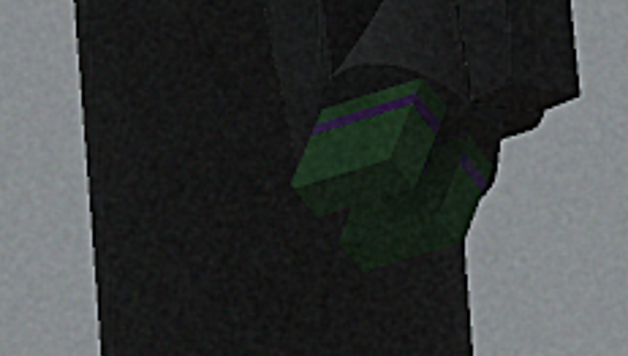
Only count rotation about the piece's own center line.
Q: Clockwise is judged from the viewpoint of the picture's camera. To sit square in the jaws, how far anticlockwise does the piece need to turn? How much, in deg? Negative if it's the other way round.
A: 5
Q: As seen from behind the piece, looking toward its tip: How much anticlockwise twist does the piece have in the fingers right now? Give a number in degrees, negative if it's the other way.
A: 5
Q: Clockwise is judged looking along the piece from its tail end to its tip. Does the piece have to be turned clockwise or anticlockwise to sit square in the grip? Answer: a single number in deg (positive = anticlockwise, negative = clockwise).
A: -5
